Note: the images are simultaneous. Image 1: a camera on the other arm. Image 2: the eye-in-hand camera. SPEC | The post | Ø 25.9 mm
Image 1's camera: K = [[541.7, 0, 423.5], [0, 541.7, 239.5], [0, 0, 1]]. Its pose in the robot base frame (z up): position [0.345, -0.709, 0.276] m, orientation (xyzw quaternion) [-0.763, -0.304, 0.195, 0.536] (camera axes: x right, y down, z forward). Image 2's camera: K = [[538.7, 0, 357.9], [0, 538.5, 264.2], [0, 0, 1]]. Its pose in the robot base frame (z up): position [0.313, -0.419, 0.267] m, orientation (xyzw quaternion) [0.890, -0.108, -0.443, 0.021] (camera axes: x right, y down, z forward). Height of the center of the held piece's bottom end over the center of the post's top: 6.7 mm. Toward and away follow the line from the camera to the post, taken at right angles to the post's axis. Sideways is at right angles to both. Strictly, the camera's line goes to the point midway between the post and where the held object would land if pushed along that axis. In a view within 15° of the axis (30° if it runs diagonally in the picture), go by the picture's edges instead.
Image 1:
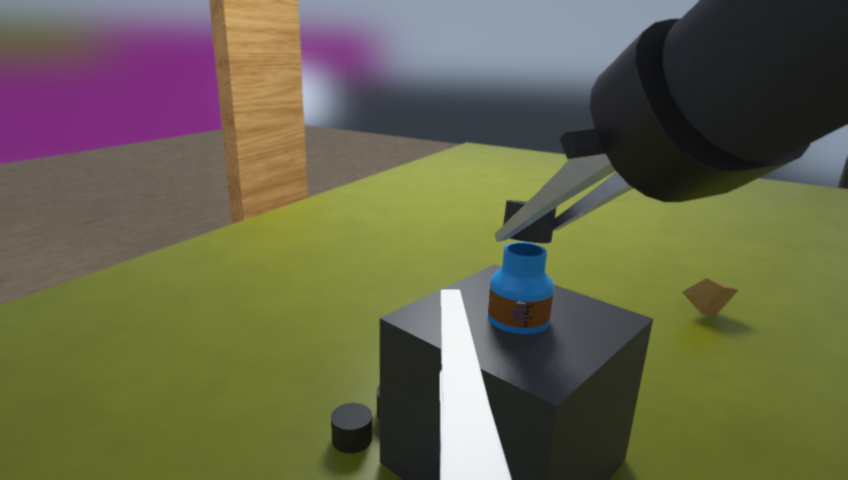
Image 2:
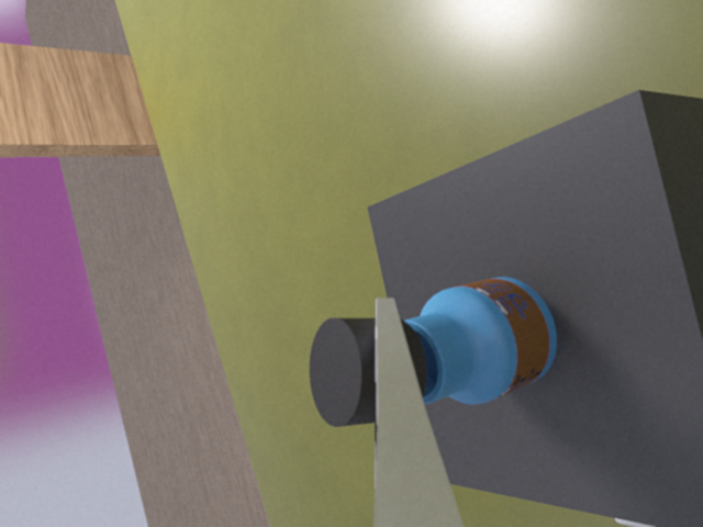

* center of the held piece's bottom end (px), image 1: [526, 238]
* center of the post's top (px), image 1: [525, 249]
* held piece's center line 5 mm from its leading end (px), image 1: [527, 230]
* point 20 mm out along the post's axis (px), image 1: [528, 217]
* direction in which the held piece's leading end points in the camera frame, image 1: [-0.11, 0.98, 0.15]
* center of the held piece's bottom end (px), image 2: [396, 368]
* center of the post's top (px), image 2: [412, 362]
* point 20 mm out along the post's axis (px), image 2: [360, 380]
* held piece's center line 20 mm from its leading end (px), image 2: [337, 371]
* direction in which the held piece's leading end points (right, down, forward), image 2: [0.85, 0.06, 0.52]
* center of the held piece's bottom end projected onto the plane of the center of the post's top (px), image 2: [412, 362]
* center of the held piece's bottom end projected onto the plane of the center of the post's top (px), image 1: [525, 249]

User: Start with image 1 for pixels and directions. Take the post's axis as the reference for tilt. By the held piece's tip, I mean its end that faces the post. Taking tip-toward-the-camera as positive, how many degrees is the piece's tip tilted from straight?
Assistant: 13 degrees

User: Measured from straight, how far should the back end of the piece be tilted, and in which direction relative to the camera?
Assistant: 13°, toward the camera

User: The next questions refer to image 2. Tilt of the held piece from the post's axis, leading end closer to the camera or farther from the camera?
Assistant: closer
